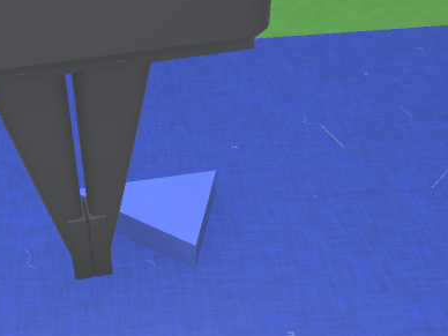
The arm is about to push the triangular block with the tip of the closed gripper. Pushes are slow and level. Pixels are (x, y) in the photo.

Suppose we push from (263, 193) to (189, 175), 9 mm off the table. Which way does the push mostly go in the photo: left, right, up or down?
left

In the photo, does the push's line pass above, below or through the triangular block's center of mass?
Above it

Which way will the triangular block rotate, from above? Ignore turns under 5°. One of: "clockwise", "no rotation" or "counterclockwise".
counterclockwise
